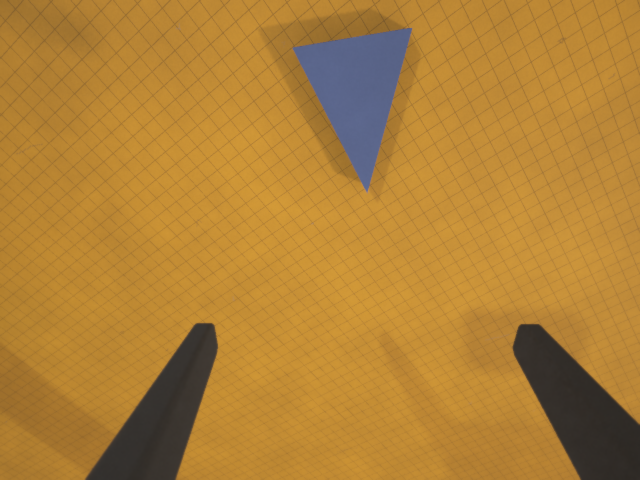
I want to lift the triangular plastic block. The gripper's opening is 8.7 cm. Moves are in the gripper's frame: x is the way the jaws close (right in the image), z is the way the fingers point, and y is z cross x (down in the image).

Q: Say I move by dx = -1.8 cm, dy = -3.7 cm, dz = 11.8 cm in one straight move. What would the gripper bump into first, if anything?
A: Nothing

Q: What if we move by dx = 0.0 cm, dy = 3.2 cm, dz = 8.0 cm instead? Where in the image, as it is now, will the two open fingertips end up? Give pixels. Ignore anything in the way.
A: (264, 277) and (435, 277)

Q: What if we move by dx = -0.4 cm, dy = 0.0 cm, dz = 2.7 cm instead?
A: (223, 284) and (471, 285)

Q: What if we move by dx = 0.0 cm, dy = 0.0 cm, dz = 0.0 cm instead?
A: (216, 336) and (515, 337)

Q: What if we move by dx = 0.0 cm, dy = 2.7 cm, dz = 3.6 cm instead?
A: (247, 326) and (463, 327)

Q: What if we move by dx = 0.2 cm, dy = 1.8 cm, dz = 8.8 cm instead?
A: (268, 246) and (438, 245)

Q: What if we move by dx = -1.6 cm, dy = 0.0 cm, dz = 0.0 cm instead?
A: (161, 335) and (457, 336)
